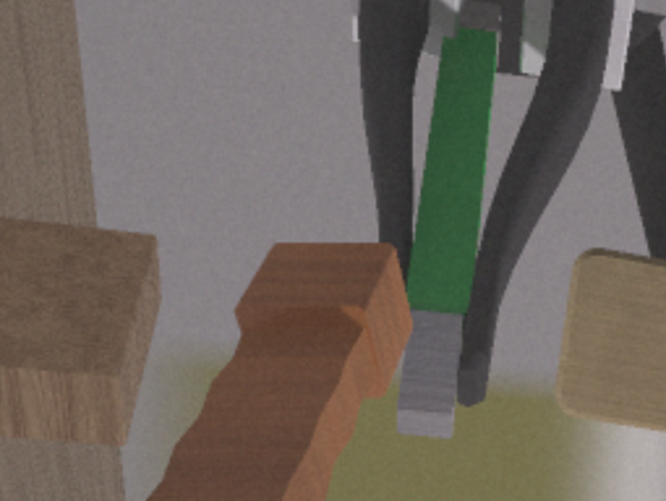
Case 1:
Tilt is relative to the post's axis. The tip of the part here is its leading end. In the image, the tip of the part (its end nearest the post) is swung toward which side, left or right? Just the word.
right
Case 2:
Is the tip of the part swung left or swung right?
It's swung right.
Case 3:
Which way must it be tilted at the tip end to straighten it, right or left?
left
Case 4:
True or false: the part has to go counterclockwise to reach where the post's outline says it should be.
False.
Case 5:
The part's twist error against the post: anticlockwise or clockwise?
The twist error is anticlockwise.
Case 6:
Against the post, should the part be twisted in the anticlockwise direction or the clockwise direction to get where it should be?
clockwise
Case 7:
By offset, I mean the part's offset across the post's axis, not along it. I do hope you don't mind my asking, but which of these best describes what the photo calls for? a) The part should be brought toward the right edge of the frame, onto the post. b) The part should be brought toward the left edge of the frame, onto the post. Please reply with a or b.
a
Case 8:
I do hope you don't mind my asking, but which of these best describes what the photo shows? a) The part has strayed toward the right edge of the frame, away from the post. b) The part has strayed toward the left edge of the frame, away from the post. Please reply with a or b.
b
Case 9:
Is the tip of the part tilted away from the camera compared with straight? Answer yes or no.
yes
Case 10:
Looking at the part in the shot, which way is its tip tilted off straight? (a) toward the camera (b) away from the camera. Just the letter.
b
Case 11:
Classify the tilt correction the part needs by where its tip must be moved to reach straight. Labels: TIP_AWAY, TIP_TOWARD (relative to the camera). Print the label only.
TIP_TOWARD
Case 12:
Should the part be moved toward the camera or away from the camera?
away from the camera
